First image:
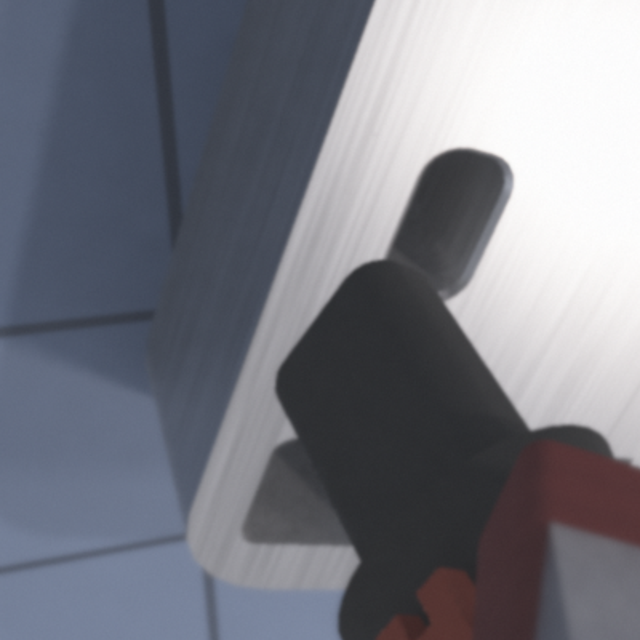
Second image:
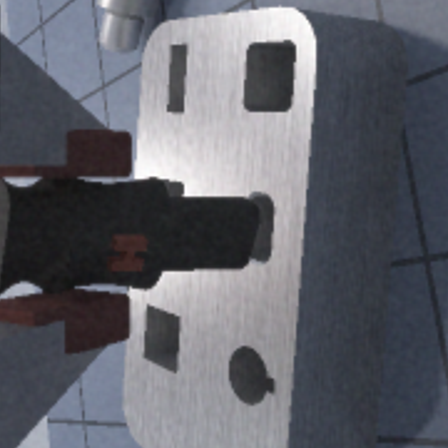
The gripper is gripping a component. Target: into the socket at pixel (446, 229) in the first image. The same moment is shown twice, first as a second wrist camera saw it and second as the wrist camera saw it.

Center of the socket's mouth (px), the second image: (258, 228)
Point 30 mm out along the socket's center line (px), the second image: (154, 231)

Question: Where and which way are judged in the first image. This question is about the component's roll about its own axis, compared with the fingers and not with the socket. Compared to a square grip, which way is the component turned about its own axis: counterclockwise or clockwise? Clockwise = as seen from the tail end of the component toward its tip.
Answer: Clockwise

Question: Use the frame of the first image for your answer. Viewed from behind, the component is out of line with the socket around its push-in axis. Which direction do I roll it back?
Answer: Counterclockwise

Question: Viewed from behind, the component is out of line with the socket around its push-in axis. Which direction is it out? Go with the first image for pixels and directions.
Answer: Clockwise

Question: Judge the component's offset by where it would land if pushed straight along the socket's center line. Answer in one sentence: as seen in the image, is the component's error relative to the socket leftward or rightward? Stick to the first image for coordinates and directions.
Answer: Its error is leftward.

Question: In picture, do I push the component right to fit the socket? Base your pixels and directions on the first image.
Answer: Yes
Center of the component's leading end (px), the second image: (244, 233)
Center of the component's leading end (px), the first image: (350, 334)
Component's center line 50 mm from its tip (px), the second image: (20, 234)
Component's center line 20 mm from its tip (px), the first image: (458, 519)

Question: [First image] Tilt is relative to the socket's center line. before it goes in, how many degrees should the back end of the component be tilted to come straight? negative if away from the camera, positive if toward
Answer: +5°

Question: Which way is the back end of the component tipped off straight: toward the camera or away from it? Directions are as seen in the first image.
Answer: The back end is tipped away from the camera.
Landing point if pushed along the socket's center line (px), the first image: (299, 214)
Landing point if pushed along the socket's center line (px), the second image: (303, 231)

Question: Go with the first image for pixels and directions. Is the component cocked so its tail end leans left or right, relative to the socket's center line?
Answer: Right
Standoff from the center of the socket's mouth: 17.0 mm
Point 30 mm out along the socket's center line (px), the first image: (568, 447)
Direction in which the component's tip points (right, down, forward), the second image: [0.92, 0.02, 0.39]

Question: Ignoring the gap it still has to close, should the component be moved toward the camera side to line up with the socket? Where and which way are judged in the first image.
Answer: No

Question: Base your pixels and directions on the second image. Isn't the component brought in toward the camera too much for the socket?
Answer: Yes
